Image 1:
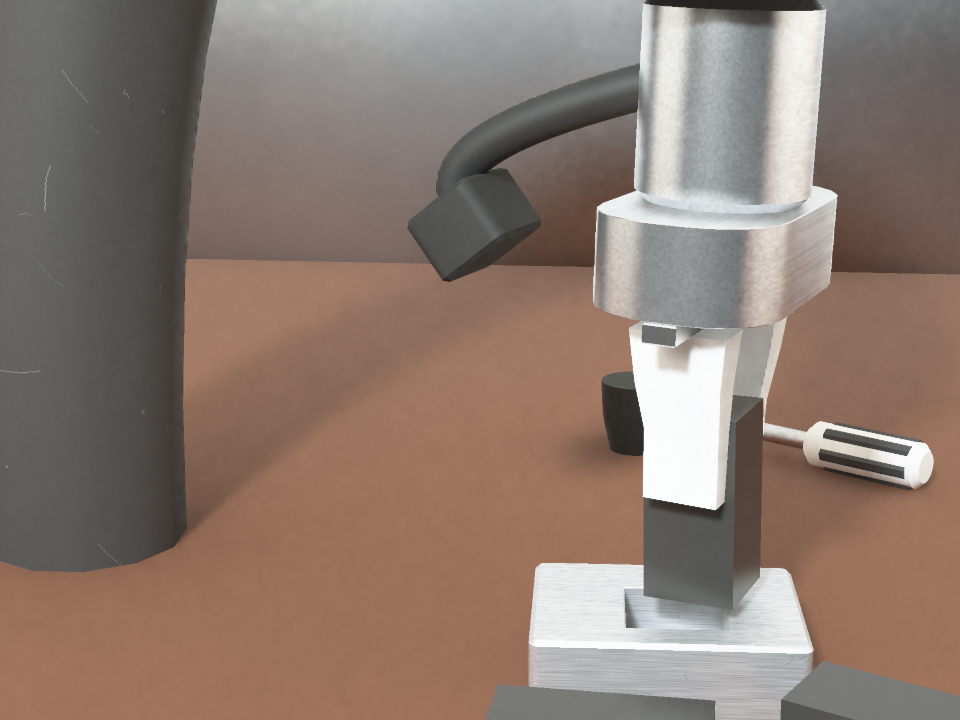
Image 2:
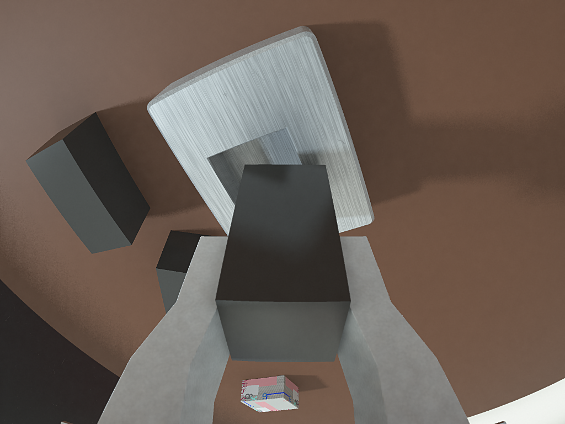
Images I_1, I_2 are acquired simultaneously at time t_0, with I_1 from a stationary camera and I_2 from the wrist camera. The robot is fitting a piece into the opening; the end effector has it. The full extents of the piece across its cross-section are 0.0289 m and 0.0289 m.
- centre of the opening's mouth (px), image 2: (263, 177)
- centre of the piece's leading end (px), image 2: (285, 197)
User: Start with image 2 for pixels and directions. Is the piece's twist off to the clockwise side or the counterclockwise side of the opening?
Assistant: clockwise
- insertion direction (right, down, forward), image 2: [0.01, -0.62, 0.78]
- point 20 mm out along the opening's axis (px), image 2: (259, 209)
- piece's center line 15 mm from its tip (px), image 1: (702, 541)
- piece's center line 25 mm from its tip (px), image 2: (284, 242)
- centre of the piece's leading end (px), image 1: (702, 586)
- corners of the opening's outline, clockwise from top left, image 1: (624, 586), (722, 589), (730, 630), (625, 627)
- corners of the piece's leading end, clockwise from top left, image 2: (244, 164), (325, 164), (320, 227), (249, 226)
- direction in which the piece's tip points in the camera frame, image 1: [0.02, 0.97, 0.25]
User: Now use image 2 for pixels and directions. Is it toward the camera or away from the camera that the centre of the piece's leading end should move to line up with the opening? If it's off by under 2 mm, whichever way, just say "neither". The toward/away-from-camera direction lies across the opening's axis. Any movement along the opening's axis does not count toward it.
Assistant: toward
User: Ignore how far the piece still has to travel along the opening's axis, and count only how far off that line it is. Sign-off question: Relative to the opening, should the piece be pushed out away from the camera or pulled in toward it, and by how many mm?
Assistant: In toward the camera, 5.2 mm
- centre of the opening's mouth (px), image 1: (675, 607)
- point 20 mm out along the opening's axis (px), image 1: (677, 547)
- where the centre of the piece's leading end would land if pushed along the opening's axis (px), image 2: (285, 190)
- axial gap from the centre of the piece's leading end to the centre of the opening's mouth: 5.1 mm
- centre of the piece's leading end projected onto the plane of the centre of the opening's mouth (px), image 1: (701, 601)
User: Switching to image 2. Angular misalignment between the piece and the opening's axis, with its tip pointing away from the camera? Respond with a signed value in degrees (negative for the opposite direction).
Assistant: 1
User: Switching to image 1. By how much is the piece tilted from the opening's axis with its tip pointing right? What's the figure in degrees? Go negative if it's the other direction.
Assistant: 1
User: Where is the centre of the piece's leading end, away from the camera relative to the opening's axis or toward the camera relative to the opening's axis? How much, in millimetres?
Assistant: 6.3 mm away
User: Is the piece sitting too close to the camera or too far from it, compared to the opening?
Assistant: Too far
